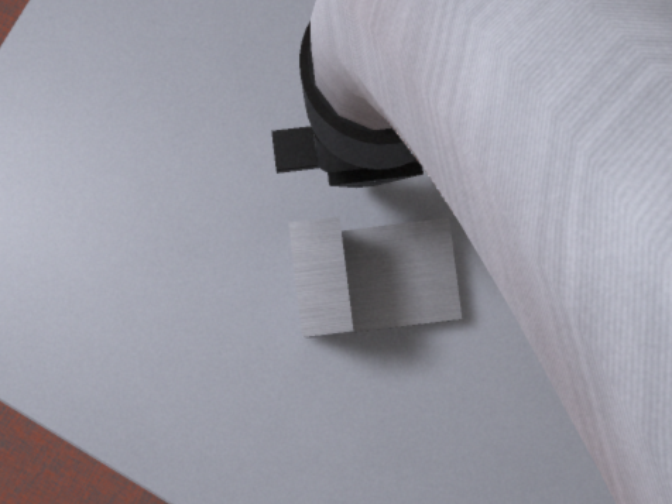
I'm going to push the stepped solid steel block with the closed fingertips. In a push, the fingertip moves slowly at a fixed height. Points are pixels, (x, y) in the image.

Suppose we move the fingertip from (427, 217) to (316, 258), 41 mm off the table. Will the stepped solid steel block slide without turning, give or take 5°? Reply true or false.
false
